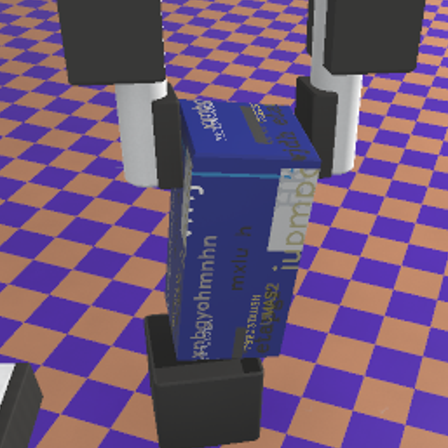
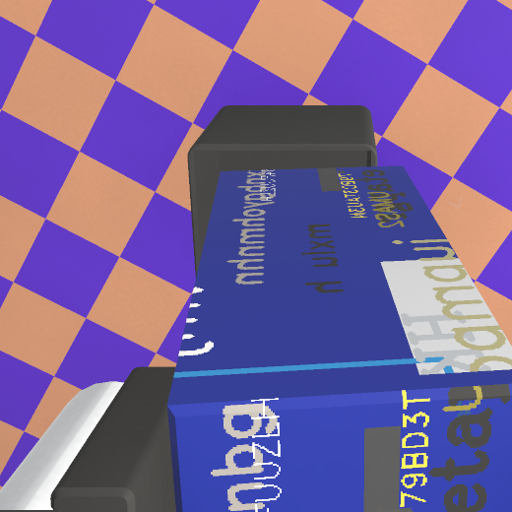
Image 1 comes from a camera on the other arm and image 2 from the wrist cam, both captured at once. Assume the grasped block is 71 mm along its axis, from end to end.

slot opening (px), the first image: (201, 343)
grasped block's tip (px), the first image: (220, 327)
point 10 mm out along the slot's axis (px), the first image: (201, 321)
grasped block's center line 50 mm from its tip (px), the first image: (237, 195)
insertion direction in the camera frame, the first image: [-0.04, 0.70, 0.72]
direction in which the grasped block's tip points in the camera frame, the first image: [-0.14, 0.71, 0.69]
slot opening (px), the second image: (284, 232)
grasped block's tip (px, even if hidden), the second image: (313, 250)
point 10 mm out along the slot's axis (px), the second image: (279, 253)
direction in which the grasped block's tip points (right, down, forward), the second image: [-0.10, -0.28, 0.95]
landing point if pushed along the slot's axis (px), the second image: (315, 236)
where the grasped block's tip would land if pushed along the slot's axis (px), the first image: (220, 342)
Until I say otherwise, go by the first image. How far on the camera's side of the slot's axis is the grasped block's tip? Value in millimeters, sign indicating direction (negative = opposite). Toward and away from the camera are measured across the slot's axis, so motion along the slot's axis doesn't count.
-0.2
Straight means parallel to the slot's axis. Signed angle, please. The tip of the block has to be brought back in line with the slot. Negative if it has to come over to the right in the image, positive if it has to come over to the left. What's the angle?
-6°
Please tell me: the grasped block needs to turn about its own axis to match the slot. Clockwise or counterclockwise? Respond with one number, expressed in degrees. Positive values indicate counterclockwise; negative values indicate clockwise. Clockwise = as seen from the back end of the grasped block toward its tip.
0
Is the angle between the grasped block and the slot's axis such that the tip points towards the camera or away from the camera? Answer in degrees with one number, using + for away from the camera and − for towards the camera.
-1
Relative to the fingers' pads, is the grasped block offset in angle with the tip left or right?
left
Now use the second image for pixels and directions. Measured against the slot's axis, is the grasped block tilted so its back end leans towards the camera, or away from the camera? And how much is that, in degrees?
towards, 1°
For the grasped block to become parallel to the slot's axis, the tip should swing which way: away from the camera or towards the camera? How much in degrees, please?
towards, 1°
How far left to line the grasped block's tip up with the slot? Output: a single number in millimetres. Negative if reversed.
6.3
